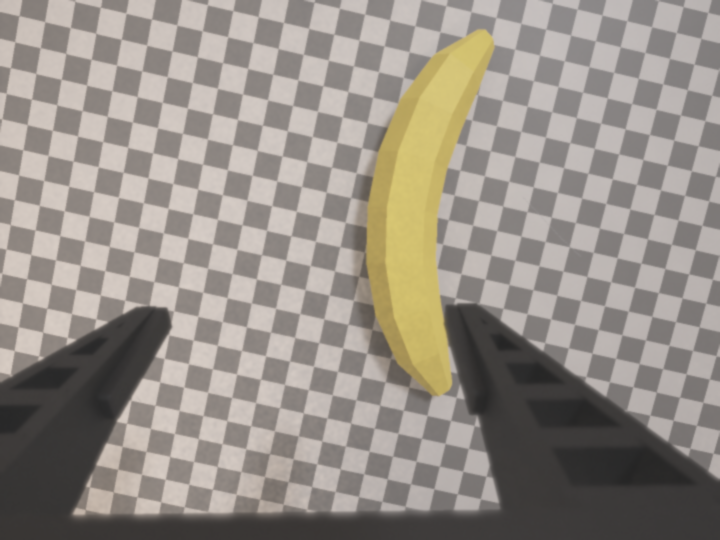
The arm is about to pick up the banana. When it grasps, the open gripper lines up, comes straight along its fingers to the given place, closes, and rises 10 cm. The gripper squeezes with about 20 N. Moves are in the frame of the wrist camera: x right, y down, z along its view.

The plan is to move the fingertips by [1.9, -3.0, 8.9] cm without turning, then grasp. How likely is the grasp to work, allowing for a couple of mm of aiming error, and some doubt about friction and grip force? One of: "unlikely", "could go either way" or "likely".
could go either way

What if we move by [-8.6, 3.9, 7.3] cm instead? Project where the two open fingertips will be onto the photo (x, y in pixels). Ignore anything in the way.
[11, 405] and [164, 404]

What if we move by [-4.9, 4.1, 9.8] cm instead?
[149, 393] and [281, 392]
